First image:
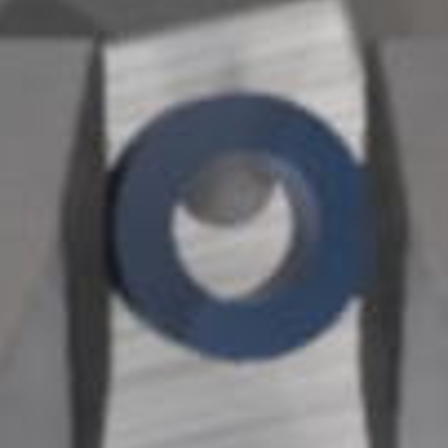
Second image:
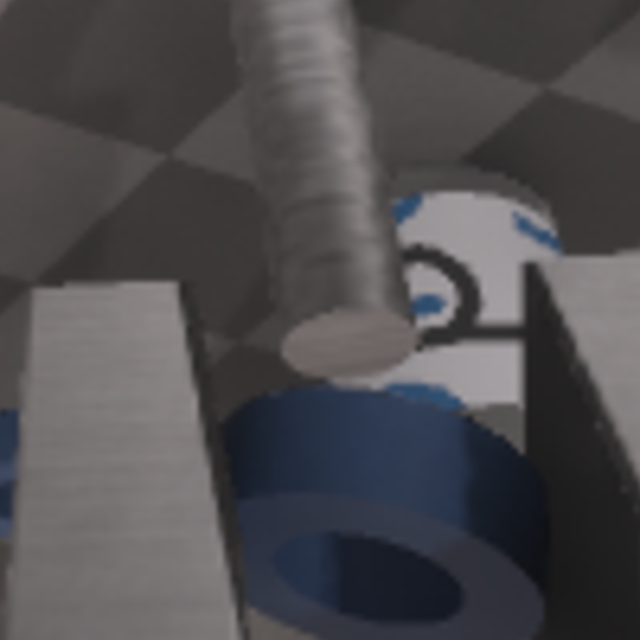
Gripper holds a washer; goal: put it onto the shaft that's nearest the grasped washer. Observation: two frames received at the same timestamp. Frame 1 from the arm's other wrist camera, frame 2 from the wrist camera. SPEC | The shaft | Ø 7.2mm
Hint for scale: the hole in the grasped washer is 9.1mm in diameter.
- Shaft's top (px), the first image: (224, 176)
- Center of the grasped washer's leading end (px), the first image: (222, 223)
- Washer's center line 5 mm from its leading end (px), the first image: (245, 225)
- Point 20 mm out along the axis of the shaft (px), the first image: (223, 181)
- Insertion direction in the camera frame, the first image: [0.00, 0.13, 0.99]
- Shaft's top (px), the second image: (350, 345)
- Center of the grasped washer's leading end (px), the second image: (381, 469)
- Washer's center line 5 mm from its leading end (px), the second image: (369, 566)
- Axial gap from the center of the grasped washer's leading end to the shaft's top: 8 mm
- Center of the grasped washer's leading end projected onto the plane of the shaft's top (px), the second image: (354, 317)
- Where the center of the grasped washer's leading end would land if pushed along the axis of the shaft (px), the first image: (222, 217)
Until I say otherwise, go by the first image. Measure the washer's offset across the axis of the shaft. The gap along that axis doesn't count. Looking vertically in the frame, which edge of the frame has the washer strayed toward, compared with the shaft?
The bottom edge
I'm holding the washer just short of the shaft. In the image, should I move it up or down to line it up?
up
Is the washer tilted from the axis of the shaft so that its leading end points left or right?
Left
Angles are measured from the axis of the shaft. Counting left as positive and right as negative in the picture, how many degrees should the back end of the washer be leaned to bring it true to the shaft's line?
16°
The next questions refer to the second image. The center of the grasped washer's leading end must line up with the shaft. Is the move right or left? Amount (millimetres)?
0 mm
